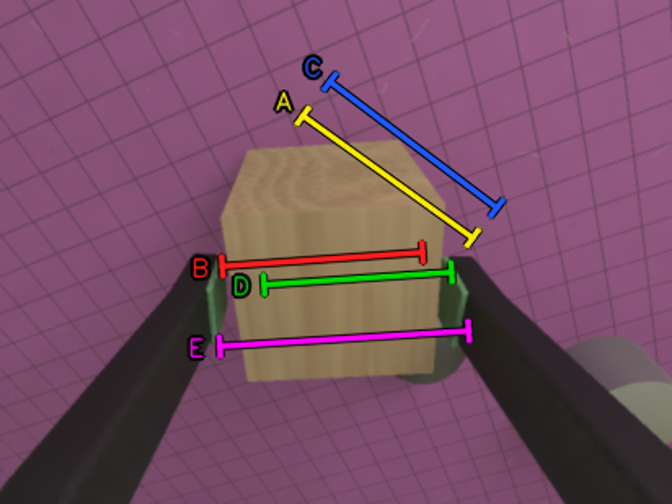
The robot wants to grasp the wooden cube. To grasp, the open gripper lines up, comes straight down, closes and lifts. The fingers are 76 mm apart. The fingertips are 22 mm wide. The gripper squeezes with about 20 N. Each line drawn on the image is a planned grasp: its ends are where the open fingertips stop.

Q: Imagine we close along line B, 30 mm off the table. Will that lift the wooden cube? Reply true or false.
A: true
